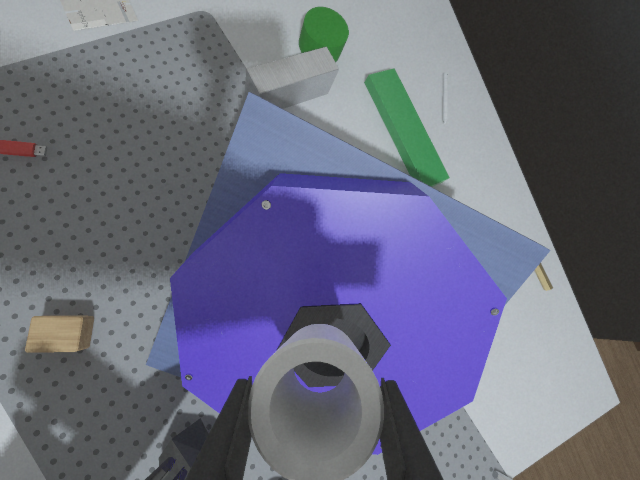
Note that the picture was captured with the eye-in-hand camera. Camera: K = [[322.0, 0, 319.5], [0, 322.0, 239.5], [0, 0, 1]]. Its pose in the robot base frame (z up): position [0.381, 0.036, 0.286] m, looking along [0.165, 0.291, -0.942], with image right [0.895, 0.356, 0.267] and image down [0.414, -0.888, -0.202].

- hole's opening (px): [333, 348]
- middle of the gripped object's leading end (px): [319, 364]
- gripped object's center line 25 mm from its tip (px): [318, 375]
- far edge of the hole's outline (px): [333, 376]
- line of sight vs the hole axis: 40 degrees
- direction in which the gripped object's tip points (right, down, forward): [0.02, 0.19, 0.98]

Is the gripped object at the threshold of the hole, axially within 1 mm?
no
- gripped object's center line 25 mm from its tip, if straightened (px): [319, 409]
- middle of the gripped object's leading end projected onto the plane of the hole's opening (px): [319, 321]
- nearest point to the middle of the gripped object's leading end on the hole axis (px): [335, 394]

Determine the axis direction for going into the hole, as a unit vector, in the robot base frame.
[0.00, 0.60, -0.80]

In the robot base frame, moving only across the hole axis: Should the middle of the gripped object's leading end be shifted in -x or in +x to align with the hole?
+x

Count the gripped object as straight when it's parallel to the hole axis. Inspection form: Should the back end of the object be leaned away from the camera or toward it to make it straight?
The back end should be leaned 33° away from the camera.

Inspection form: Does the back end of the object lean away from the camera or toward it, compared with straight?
The back end leans 33° toward the camera.

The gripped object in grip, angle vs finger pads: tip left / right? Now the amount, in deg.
right, 1 degree

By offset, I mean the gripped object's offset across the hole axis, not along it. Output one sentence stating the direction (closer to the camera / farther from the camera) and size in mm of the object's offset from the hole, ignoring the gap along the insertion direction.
The object is 19.6 mm closer to the camera.

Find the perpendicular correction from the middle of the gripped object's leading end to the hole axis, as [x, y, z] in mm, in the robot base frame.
[15.9, -11.0, -8.2]

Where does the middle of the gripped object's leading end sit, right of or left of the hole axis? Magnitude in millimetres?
left, 7.5 mm

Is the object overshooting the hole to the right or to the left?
left
